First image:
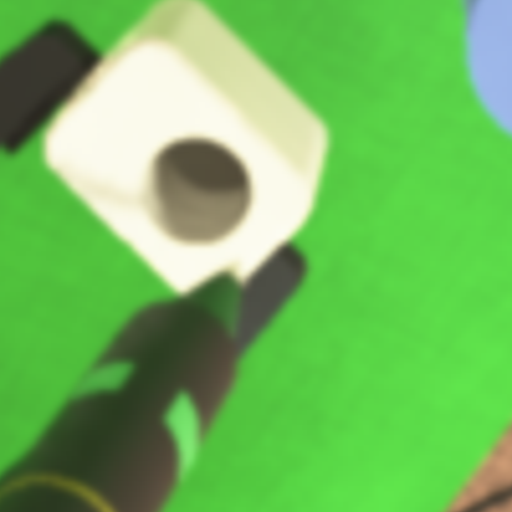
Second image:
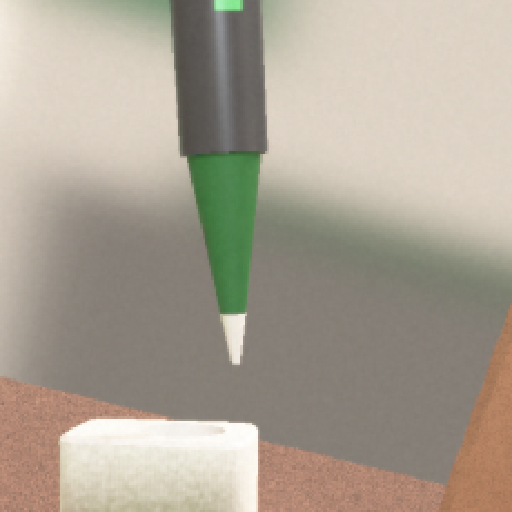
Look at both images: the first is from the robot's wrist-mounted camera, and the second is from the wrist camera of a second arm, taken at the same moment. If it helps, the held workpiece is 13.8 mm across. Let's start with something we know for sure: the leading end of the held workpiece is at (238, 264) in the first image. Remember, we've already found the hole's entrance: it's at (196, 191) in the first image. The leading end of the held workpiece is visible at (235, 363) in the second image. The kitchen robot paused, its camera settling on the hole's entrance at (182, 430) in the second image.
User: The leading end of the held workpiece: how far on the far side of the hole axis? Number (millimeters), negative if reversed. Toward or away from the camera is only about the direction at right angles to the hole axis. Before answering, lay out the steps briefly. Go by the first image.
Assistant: The first image: leading end at (238, 264), hole at (196, 191)
The second image: leading end at (235, 363), hole at (182, 430)
Let g be the gap along the axis, d the offset away from the first image's camera, and s the offset to the right in the first image
s ≈ 8.1 mm
In the first image it looks 5.9 mm out along the axis: 0.28 g + 0.96 d - 0.05 s = 5.9
In the second image it looks 11.1 mm out along the axis: 0.99 g - 0.16 d + 0.04 s = 11.1
Solving: g = 11.4 mm, d = 3.2 mm
Answer: 3.2
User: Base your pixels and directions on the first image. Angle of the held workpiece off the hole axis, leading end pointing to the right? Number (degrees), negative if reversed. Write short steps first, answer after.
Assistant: Leading end at (238, 264)
50 mm back along its center line: (137, 417)
If it were straight, that would be at (189, 410)
The difference has a component of 45.1 px to the left
At about 9.9 px/mm, that's 45.1 / 9.9 = 4.6 mm
Its tail end leans asin(4.6 / 50) = 5° that way, so its leading end points to the right
Answer: 5
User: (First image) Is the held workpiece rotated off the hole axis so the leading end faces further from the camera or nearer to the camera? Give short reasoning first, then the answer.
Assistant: If it were straight, the held workpiece would be seen about 18° from end-on
It's seen about 22° from end-on
Its tail end leans 22 - 18 = 4° further from the camera, so its leading end points nearer to the camera
Answer: Nearer
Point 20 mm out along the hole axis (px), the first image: (176, 236)
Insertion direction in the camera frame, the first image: [0.18, -0.40, 0.90]
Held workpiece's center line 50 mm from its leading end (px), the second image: (217, 39)
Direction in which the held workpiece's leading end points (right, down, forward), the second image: [0.05, 0.97, 0.24]
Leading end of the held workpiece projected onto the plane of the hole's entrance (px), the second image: (234, 431)
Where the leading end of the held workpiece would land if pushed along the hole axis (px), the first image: (247, 237)
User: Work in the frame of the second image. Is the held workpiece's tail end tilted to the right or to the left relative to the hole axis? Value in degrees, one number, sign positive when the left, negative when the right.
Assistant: 4
